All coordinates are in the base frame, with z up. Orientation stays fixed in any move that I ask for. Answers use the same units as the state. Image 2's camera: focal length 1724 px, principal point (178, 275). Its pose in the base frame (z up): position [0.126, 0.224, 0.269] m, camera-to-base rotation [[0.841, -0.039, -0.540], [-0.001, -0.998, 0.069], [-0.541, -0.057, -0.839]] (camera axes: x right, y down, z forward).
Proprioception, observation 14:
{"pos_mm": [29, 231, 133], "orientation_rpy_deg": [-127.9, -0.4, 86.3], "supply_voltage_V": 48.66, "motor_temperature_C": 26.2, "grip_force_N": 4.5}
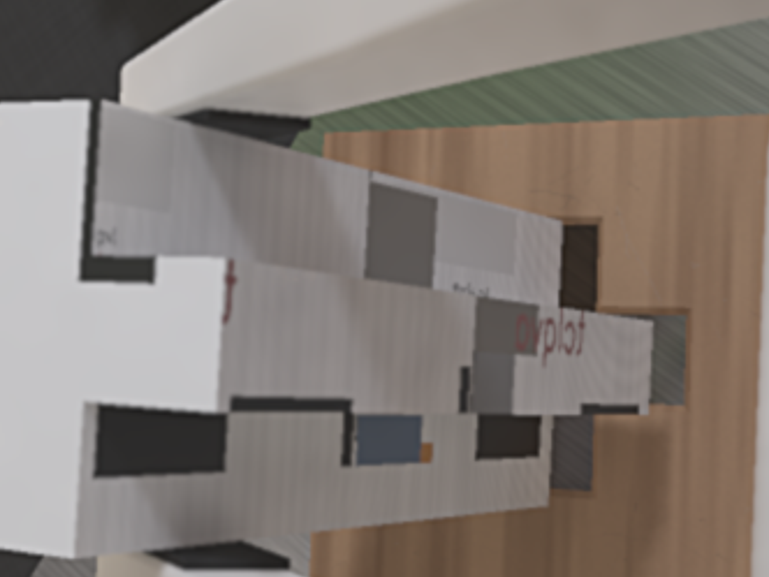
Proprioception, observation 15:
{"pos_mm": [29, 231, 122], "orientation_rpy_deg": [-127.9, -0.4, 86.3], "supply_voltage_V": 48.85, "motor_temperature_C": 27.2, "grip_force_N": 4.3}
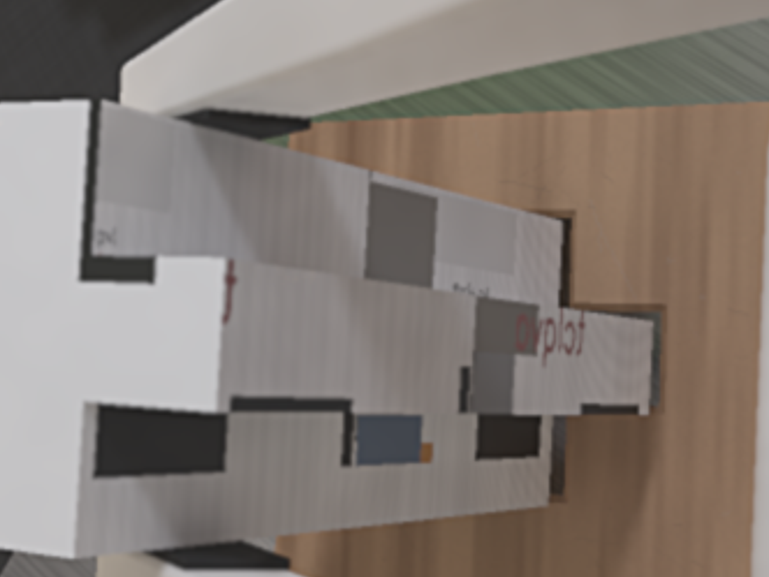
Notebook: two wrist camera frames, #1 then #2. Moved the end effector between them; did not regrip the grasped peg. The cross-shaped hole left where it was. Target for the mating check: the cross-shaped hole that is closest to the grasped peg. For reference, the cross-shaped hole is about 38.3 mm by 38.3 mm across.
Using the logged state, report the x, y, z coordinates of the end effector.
[29, 231, 122]
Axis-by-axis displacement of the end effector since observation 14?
[0, 0, -11]
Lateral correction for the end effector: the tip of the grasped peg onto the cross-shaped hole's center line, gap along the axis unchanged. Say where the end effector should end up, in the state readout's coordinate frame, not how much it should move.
[27, 232, 122]
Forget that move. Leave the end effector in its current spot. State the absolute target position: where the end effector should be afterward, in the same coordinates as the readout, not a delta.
[29, 231, 122]
